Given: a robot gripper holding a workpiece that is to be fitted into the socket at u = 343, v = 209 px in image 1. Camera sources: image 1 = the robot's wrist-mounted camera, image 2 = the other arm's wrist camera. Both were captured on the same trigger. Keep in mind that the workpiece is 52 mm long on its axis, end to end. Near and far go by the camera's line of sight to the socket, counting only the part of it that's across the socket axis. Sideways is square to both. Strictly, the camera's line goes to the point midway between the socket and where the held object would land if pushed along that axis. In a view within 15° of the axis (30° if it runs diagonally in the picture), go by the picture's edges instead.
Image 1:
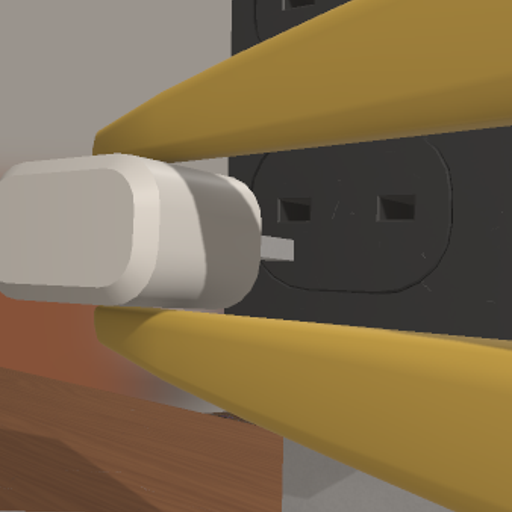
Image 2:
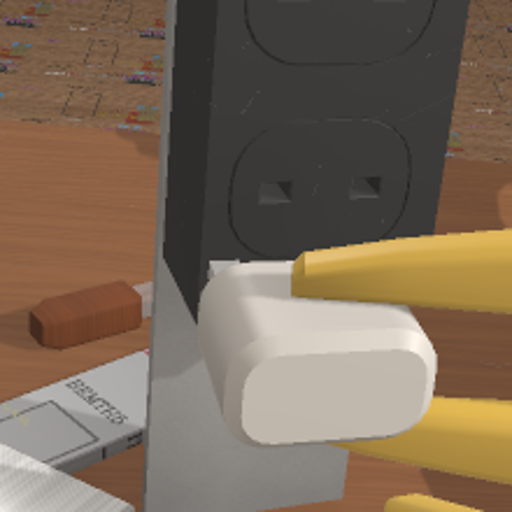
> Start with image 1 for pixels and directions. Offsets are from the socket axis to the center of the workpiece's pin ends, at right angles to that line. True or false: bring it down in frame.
False

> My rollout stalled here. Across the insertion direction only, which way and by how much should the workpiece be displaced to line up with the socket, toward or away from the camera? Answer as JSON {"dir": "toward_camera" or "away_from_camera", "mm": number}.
{"dir": "toward_camera", "mm": 14.8}

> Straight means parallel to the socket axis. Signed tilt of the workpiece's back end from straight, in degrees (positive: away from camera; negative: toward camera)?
+5°

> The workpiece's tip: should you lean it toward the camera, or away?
away

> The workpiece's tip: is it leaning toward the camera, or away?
toward
